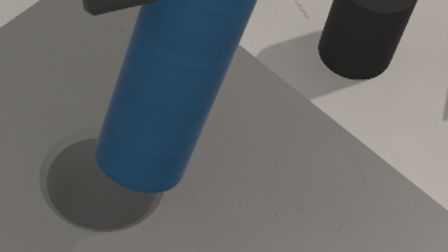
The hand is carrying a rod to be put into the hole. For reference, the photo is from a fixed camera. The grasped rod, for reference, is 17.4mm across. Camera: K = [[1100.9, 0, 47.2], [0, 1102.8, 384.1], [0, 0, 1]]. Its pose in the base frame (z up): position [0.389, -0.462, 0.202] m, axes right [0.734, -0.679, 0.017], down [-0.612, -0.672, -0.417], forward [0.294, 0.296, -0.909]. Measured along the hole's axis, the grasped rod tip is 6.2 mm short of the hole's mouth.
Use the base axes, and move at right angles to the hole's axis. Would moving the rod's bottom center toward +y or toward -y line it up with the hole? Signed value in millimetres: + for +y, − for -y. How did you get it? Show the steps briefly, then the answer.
Move to the right ≈ -6.6 mm, along [0.64, -0.77, 0.00]
Move away from the viewer ≈ -1.0 mm, along [0.77, 0.64, 0.00]
y: -6.6 × -0.77 + -1.0 × 0.64 = 4.4 mm
So: 4.4
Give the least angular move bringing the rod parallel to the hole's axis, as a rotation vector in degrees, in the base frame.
[0, -15, 0]
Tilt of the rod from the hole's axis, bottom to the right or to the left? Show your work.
Bottom at (139, 159)
30 mm back along its center line: (189, 27)
If it were straight, that would be at (156, 47)
The difference has a component of 29.9 px to the right
At about 6.13 px/mm, that's 29.9 / 6.13 = 4.9 mm
Its rear end leans asin(4.9 / 30) = 9° that way, so its bottom points to the left
So: left
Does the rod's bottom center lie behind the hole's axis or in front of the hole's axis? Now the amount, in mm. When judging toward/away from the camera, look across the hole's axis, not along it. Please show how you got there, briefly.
Bottom at (139, 159), hole at (102, 178)
Gap along the axis ≈ 6.2 mm
Pushed straight in, it lands at (136, 178)
Its miss has a component of 4.1 px away from the viewer
Scale that way ≈ 4.33 px/mm
Offset = 4.1 / 4.33 = 0.9 mm
So: behind, 0.9 mm
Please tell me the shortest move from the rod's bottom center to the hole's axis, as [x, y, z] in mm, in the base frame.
[-4.9, 4.5, 0.0]
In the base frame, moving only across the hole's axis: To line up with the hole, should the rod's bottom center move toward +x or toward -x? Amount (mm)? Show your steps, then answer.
Move to the right ≈ -6.6 mm, along [0.64, -0.77, 0.00]
Move away from the viewer ≈ -1.0 mm, along [0.77, 0.64, 0.00]
x: -6.6 × 0.64 + -1.0 × 0.77 = -5.0 mm
So: -x, 5.0 mm
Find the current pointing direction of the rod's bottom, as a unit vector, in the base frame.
[-0.26, 0.00, -0.97]
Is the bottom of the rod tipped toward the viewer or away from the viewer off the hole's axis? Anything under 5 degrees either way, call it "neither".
toward
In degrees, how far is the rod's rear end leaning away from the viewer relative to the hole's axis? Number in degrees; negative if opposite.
12
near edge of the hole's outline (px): (95, 225)
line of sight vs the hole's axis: 35 degrees
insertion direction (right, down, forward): [-0.02, 0.42, 0.91]
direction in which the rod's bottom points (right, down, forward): [-0.20, 0.56, 0.80]
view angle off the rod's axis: 49 degrees
